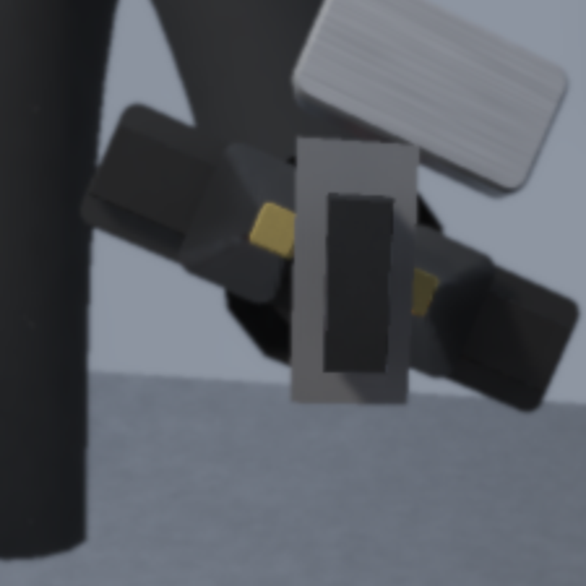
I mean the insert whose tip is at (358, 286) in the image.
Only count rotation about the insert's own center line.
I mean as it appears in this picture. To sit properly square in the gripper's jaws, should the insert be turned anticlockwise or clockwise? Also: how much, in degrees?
21.4° clockwise

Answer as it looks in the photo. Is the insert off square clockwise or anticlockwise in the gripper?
anticlockwise

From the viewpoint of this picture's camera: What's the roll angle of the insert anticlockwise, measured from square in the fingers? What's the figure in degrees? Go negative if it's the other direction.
21.4

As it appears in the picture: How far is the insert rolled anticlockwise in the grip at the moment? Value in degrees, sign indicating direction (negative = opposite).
21.4
